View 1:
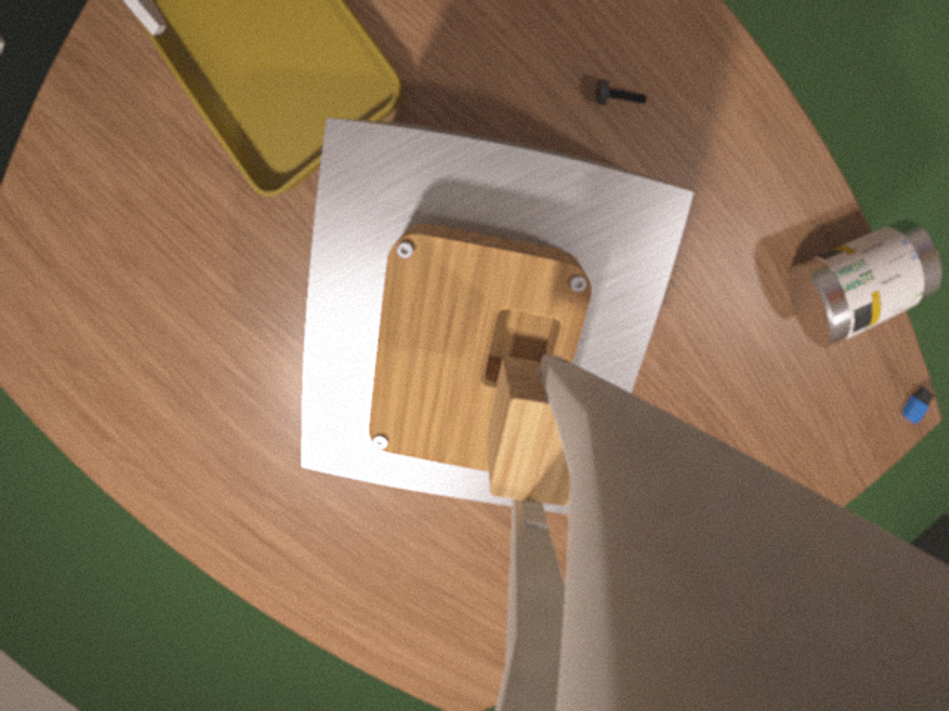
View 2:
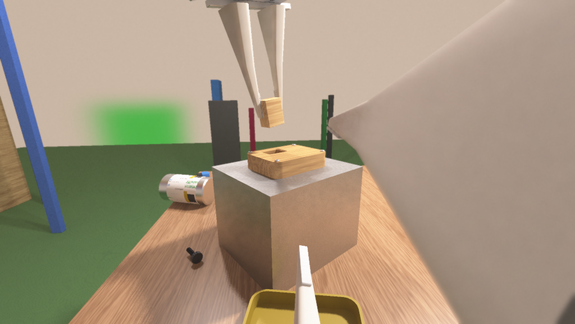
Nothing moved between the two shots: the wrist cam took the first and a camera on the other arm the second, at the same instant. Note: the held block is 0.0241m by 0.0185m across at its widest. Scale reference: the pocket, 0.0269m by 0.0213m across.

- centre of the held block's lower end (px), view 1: (527, 402)
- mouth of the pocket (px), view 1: (522, 352)
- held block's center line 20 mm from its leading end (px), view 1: (535, 432)
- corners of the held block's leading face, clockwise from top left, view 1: (503, 355), (570, 367), (549, 447), (485, 436)
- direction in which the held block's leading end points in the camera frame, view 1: [0.00, -0.27, 0.96]
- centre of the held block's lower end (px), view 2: (272, 125)
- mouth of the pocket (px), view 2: (273, 151)
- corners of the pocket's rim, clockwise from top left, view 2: (260, 151), (276, 148), (286, 151), (269, 154)
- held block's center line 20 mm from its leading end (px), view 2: (270, 109)
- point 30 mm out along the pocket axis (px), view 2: (273, 128)
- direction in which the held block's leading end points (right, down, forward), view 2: [0.14, 0.93, 0.35]
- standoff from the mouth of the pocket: 33.7 mm
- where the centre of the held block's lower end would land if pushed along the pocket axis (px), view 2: (273, 151)
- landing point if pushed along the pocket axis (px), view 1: (522, 352)
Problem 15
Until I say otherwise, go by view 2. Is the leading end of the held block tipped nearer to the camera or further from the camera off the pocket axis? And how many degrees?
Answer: 5° further
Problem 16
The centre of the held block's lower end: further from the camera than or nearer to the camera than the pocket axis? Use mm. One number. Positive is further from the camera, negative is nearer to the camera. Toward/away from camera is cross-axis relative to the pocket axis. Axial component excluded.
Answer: -0.2
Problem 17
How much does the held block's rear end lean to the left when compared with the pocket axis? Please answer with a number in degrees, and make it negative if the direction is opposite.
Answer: 8
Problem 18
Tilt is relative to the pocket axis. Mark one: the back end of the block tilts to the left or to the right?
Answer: left
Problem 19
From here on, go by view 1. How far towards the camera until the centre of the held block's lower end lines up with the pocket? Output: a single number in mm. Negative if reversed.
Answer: -0.3
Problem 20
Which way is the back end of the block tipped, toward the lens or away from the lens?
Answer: Toward the lens
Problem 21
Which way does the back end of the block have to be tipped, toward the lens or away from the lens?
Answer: Away from the lens
